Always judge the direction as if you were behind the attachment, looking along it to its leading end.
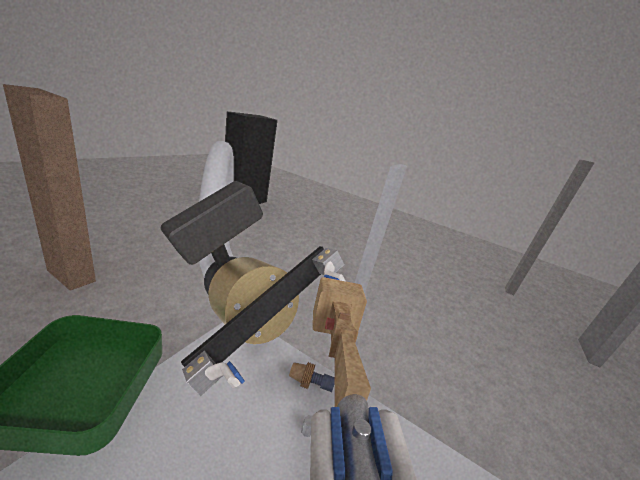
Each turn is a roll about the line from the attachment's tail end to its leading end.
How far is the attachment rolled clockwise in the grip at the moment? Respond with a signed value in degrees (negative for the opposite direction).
11.6
